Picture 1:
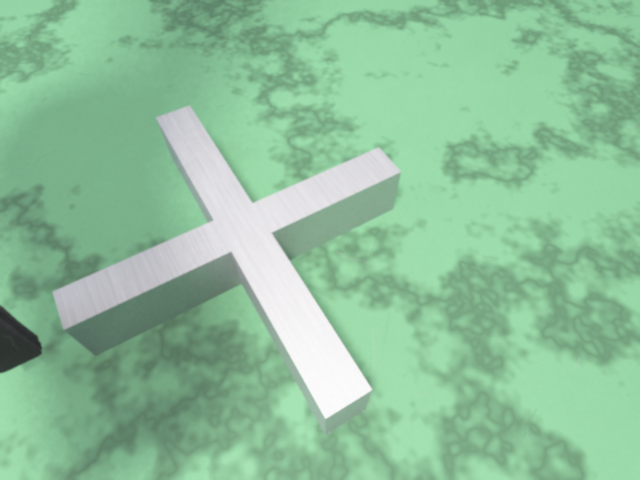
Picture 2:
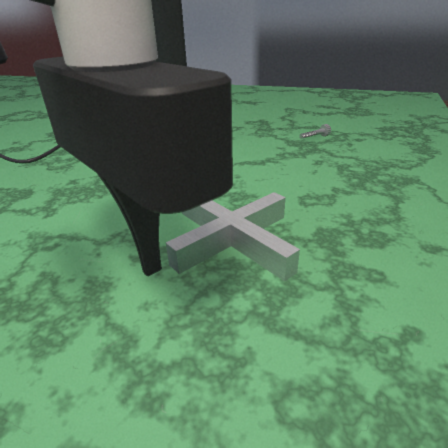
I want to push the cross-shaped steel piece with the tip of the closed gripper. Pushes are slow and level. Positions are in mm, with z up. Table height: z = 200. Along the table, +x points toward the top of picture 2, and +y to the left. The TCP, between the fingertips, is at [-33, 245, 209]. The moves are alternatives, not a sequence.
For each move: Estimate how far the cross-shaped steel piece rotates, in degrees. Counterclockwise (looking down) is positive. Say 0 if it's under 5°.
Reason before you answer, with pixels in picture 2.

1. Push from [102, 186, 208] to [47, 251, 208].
Center of mass: [231, 228]
Path: [225, 192] to [160, 219]
Looking along the push, its line passes 65 mm right of the center of mass.
Pushing on the right turns it counterclockwise.
Answer: 32

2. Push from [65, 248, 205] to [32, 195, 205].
Center of mass: [231, 228]
Path: [167, 213] to [217, 229]
Looking along the push, its line passes 1 mm left of the center of mass.
The fingertip meets that side 72° from head-on, so it slides along it, and the force ends up left of the center of mass.
That turns it clockwise.
Answer: -9

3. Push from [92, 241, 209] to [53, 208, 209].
Center of mass: [231, 228]
Path: [176, 197] to [204, 214]
The line of the push goes through the center of mass.
That leaves almost no lever to turn it.
Answer: 0

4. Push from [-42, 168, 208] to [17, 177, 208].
Center of mass: [231, 228]
Path: [249, 278] to [235, 234]
Looking along the push, its line passes 3 mm right of the center of mass.
The fingertip meets that side 58° from head-on, so it slides along it, and the force ends up right of the center of mass.
That turns it counterclockwise.
Answer: 9

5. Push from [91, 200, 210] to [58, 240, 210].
Center of mass: [231, 228]
Path: [213, 195] to [173, 212]
Looking along the push, its line passes 66 mm right of the center of mass.
Pushing on the right turns it counterclockwise.
Answer: 22
